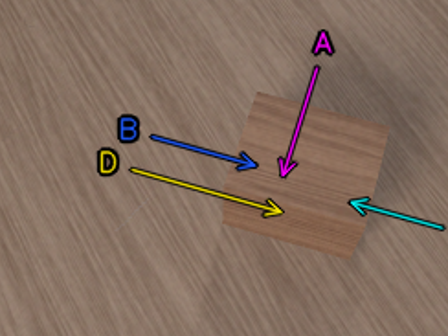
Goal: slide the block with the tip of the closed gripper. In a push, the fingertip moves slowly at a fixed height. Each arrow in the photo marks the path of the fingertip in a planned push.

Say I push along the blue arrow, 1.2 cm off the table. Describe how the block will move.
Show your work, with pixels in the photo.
The push goes from (152, 136) to (254, 165).
In the photo, it goes mostly right.
The center of mass is at (303, 176).
The push's line passes through the center of mass.
Pushing right, through the center of mass, slides it with almost no turn.
Answer: It slides along with almost no turn.
